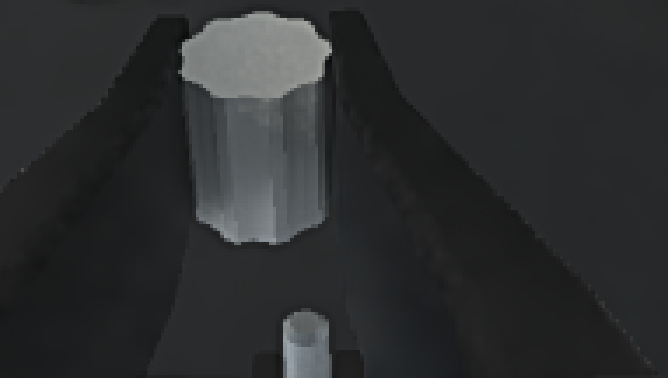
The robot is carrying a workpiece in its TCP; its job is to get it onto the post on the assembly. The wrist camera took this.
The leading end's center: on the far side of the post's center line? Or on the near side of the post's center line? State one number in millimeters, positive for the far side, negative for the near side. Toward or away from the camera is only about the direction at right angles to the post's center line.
0
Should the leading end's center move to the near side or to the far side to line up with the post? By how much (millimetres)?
0 mm
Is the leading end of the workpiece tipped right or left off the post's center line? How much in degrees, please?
0°
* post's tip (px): (305, 322)
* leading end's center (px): (263, 195)
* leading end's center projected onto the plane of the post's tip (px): (271, 322)
